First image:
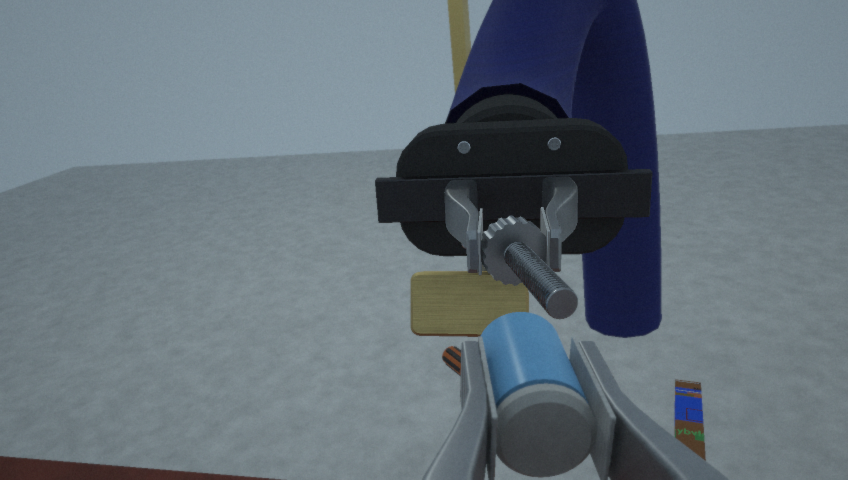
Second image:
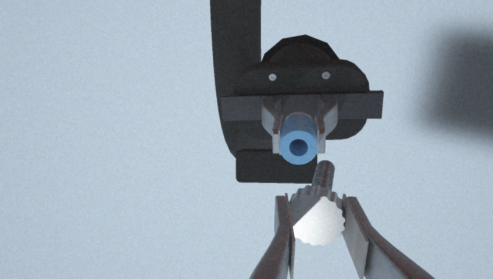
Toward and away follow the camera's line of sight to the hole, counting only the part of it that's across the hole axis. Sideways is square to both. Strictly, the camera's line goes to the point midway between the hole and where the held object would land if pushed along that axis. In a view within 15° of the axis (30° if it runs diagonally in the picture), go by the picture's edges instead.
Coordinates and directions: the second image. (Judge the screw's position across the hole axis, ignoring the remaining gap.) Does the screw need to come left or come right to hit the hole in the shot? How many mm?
Left, 11.2 mm

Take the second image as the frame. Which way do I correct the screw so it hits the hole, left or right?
left

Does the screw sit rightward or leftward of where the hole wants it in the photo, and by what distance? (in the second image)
Rightward, 11.2 mm

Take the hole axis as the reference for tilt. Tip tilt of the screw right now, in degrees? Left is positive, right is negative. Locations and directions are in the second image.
-9°

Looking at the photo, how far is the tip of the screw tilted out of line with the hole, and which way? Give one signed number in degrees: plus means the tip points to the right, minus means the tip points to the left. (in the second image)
9°

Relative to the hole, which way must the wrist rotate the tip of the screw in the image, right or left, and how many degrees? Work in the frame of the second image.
Left, 9 degrees

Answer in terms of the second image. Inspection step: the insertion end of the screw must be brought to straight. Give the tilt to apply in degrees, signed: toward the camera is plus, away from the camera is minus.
2°

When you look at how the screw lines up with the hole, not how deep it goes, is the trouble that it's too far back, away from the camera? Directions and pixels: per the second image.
Yes

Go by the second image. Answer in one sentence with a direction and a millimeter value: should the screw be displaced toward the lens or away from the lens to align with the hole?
It should be displaced 5.5 mm toward the lens.
